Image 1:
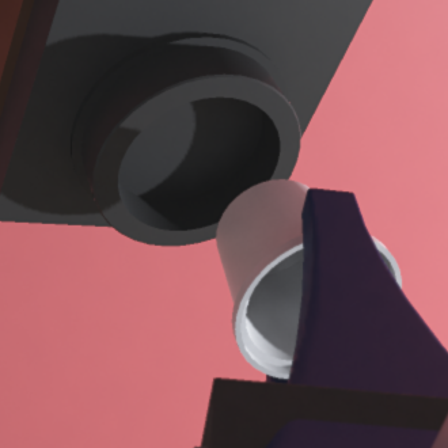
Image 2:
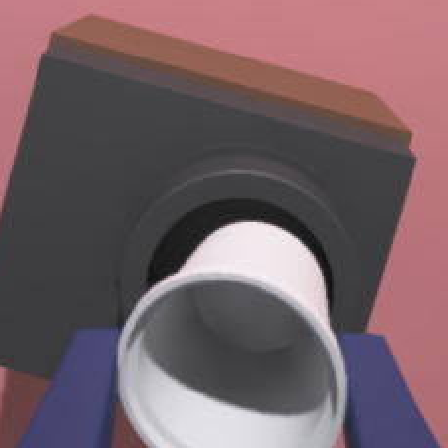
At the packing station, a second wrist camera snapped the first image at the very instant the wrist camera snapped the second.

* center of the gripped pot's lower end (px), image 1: (270, 228)
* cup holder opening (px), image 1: (201, 167)
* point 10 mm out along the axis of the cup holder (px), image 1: (217, 198)
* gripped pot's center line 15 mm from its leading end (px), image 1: (298, 273)
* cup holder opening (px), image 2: (239, 290)
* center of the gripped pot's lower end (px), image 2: (255, 288)
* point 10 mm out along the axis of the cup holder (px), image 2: (240, 316)
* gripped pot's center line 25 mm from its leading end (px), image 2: (228, 381)
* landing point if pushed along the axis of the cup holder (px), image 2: (252, 245)
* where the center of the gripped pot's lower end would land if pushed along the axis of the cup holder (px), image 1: (239, 171)
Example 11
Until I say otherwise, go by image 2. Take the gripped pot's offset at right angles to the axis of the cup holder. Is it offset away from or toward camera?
Toward
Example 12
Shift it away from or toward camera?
Away
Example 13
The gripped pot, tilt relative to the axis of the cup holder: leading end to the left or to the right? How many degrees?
right, 10°
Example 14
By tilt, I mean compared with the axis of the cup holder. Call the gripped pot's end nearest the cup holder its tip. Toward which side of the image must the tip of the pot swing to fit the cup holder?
Left
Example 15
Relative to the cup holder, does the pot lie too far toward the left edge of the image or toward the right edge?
It lies too far toward the right edge.
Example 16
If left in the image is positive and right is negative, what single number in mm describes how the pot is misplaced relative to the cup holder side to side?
-2.9 mm
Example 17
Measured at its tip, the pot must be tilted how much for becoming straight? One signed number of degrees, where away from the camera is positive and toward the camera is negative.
+3°
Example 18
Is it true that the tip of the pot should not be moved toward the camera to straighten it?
Yes
